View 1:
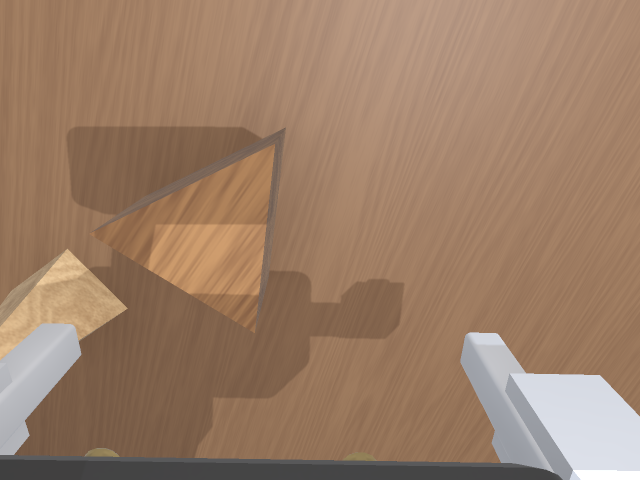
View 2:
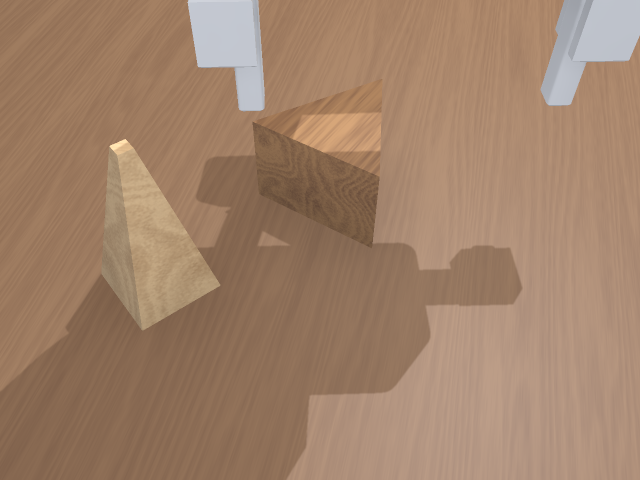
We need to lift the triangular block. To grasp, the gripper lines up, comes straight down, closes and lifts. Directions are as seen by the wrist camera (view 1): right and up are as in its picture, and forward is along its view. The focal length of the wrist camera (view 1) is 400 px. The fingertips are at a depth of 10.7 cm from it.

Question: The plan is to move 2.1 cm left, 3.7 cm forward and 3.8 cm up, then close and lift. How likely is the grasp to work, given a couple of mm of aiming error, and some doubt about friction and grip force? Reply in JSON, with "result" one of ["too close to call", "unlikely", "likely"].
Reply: {"result": "likely"}
